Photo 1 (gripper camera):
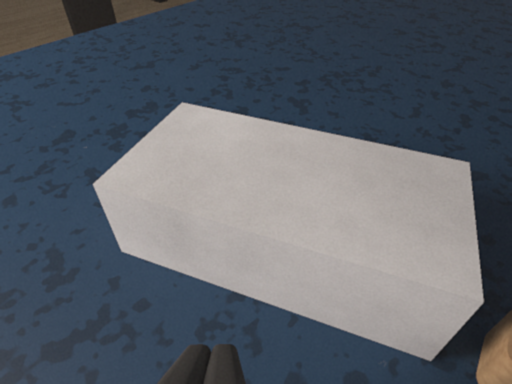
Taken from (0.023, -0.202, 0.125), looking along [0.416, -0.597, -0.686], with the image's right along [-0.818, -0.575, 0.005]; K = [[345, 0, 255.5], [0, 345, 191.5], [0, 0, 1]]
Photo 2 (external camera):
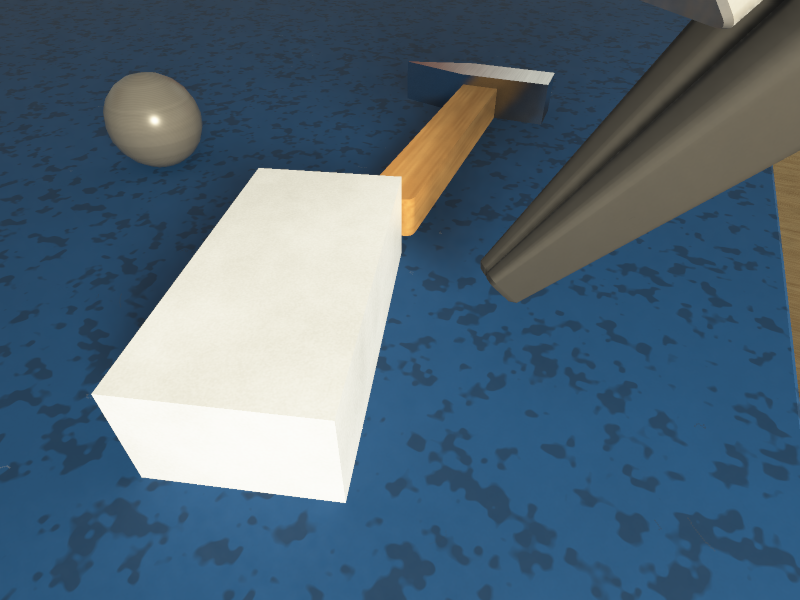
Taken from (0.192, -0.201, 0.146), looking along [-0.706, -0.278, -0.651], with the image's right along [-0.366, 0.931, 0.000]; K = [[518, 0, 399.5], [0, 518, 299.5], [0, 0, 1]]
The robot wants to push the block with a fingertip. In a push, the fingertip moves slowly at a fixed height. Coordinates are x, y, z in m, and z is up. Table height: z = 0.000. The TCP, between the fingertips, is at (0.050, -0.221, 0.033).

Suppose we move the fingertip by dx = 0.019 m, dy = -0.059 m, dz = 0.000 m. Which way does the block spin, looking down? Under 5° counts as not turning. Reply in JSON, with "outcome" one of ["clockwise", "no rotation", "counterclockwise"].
{"outcome": "no rotation"}

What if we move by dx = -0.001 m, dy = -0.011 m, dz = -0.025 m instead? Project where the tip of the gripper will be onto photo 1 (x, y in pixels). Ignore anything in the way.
(243, 374)
